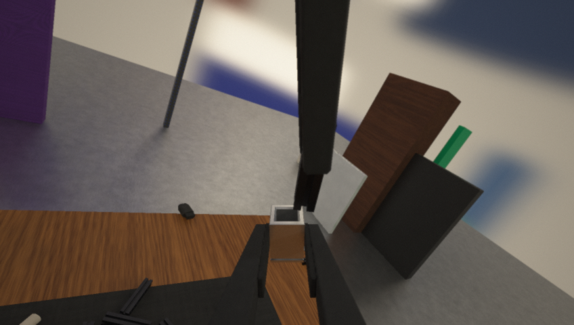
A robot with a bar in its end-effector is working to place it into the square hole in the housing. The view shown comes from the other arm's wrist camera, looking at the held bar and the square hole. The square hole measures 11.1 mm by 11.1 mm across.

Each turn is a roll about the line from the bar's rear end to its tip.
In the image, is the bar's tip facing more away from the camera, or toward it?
Away
